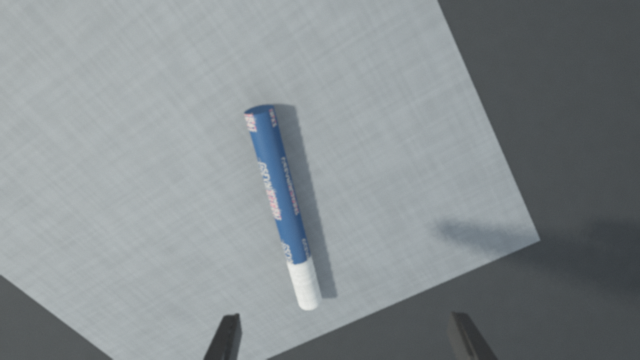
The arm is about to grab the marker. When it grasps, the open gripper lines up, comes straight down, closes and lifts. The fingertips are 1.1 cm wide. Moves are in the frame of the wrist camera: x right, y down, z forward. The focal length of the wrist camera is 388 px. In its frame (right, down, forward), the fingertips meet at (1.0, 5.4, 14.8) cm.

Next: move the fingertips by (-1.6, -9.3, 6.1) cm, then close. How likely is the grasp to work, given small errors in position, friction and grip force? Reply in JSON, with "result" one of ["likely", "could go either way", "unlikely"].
{"result": "likely"}

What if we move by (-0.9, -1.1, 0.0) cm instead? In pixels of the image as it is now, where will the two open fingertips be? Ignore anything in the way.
(217, 294) and (424, 292)

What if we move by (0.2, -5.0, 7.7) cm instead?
(272, 188) and (408, 187)
